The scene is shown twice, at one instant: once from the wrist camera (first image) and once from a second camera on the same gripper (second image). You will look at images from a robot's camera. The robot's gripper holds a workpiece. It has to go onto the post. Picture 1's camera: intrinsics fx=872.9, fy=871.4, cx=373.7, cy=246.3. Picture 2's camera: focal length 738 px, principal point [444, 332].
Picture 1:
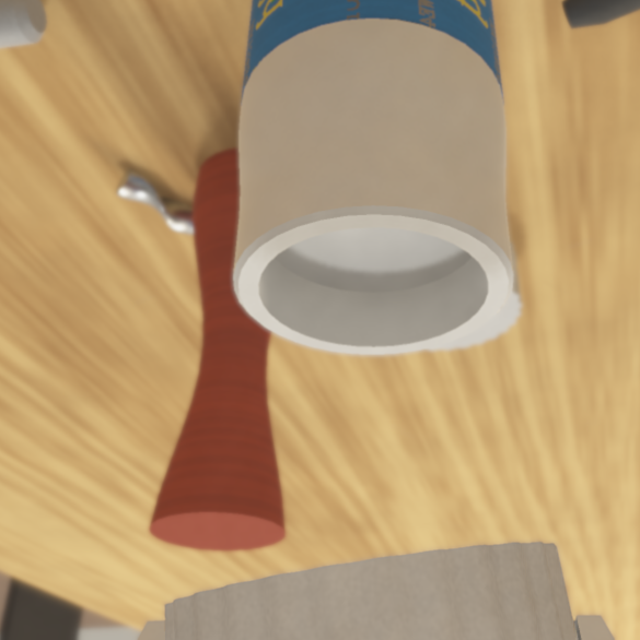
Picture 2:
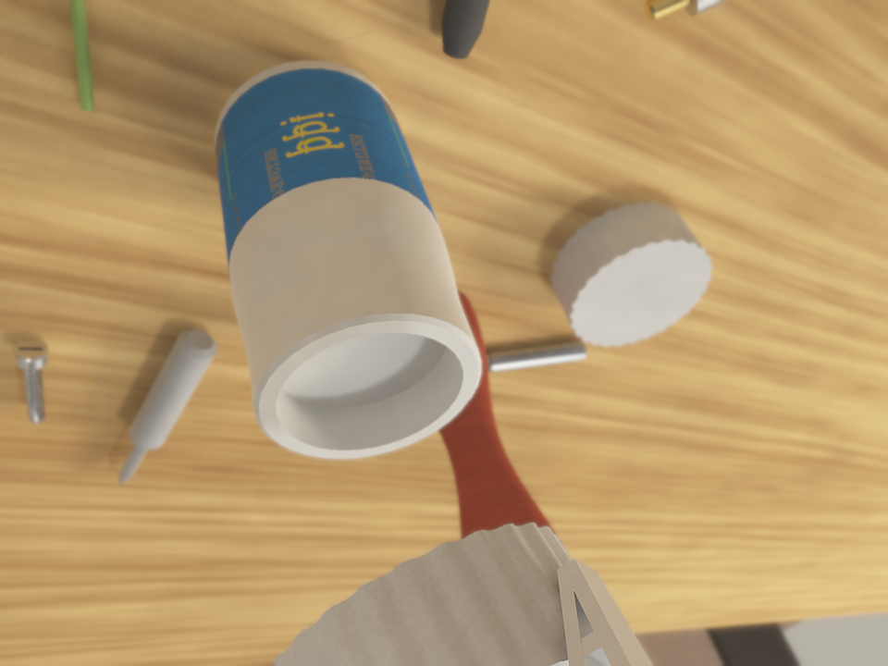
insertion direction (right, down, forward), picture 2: [-0.26, -0.74, 0.62]
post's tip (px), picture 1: [373, 293]

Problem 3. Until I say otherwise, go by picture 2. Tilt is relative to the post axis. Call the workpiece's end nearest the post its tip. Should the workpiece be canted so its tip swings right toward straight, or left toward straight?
Right

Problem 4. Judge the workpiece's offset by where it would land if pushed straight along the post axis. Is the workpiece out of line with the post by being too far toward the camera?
No

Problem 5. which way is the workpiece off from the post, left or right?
left

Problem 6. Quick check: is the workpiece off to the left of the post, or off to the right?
It's off to the left.
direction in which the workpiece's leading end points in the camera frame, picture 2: [-0.46, -0.68, 0.57]
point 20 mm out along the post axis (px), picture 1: [374, 405]
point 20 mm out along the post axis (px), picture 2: [394, 482]
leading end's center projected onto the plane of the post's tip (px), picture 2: [365, 400]

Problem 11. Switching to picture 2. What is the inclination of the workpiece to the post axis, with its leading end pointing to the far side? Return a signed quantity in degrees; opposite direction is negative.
-1
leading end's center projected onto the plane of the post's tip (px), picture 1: [363, 292]
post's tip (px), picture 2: [372, 396]
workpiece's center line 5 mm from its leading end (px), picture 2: [433, 650]
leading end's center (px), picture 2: [419, 622]
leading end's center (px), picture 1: [363, 577]
